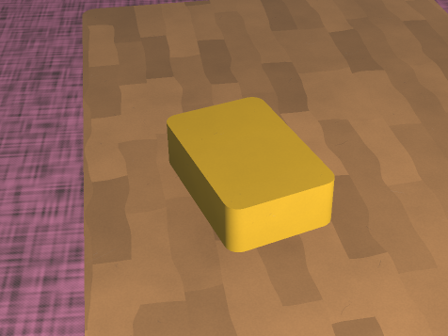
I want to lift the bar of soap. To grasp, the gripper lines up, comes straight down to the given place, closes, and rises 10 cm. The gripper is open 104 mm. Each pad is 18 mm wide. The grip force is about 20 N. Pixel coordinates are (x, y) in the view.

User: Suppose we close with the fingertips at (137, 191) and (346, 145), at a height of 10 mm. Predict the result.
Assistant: It's held firmly, and lifts cleanly.
